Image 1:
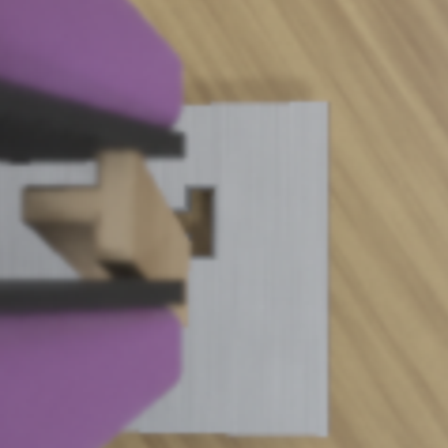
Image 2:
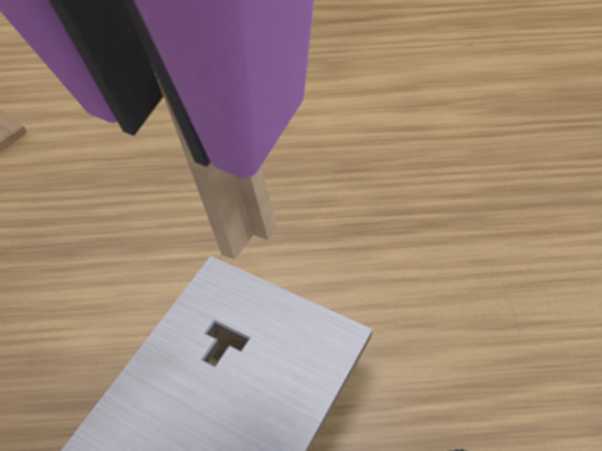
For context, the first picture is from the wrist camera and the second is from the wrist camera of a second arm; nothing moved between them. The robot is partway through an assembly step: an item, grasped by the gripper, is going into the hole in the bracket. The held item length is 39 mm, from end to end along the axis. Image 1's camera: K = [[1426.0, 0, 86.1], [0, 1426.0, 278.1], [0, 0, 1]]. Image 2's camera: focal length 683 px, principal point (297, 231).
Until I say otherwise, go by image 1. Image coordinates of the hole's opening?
(178, 221)

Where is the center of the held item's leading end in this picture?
(146, 285)

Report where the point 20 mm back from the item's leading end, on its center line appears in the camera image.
(116, 248)

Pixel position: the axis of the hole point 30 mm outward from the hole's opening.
(144, 203)

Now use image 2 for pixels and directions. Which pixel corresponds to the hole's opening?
(220, 345)

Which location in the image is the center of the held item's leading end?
(243, 241)

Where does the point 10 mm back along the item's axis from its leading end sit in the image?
(229, 200)

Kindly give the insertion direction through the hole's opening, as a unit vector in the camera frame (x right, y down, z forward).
[0.03, 0.61, 0.79]

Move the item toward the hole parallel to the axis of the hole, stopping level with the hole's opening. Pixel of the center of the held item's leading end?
(261, 356)

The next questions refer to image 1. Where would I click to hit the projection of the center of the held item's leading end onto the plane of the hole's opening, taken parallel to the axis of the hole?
(194, 293)

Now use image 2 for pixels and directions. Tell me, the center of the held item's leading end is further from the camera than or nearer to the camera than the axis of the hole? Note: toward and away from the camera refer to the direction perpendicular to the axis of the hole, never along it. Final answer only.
Nearer

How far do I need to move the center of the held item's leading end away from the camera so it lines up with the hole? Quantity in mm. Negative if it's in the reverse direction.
4.8

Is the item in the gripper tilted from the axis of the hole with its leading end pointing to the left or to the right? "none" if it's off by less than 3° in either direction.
Right

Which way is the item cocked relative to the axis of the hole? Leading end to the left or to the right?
Right

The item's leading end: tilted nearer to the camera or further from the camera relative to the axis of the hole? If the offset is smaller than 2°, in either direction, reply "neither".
Nearer

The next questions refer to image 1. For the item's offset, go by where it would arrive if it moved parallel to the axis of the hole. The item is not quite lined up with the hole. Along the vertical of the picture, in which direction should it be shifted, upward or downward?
Upward

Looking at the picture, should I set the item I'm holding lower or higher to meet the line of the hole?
higher
